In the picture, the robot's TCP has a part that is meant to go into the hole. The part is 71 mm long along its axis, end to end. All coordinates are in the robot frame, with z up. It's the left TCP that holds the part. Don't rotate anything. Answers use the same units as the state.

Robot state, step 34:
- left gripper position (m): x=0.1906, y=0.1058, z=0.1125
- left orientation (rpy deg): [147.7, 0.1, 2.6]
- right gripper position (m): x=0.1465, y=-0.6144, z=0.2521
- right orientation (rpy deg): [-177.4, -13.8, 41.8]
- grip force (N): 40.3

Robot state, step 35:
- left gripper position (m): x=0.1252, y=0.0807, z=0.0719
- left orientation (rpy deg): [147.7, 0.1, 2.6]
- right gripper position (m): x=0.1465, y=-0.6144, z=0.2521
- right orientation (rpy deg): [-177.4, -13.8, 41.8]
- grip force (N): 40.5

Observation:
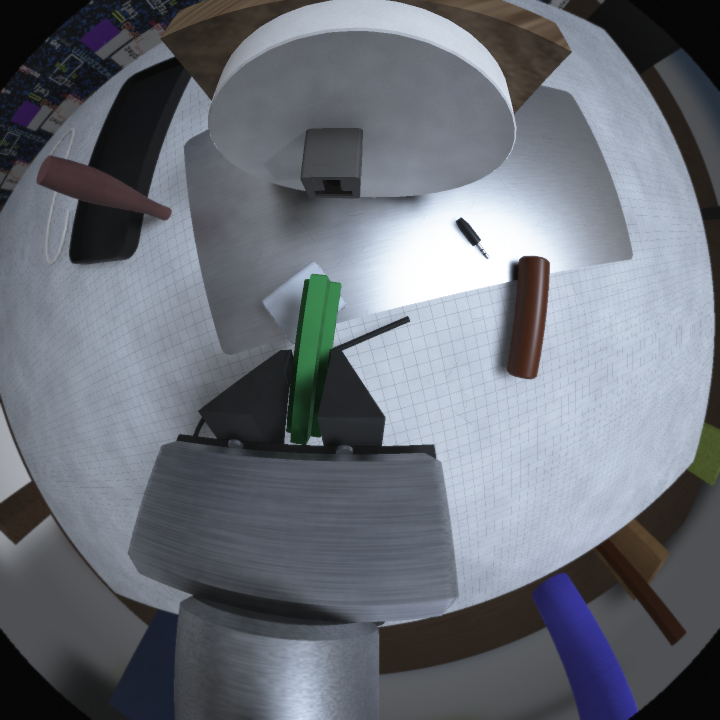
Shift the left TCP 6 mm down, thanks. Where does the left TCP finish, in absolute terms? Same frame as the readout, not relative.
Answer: x=0.1252, y=0.0807, z=0.0659

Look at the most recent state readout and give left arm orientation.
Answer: [147.7, 0.1, 2.6]

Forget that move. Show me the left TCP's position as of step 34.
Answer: x=0.1906, y=0.1058, z=0.1125
